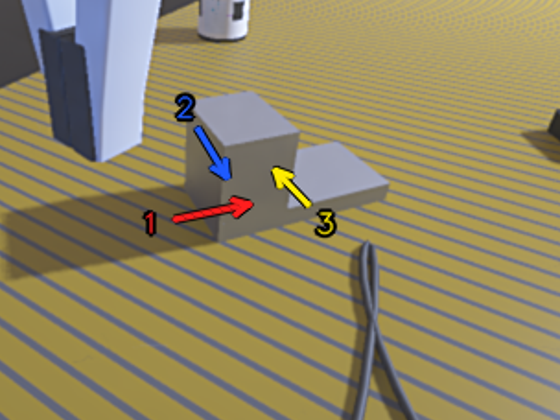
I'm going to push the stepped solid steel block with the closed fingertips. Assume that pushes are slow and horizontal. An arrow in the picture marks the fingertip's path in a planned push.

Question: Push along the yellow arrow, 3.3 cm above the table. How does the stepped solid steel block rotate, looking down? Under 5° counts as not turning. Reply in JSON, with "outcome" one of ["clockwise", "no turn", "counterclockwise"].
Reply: {"outcome": "no turn"}
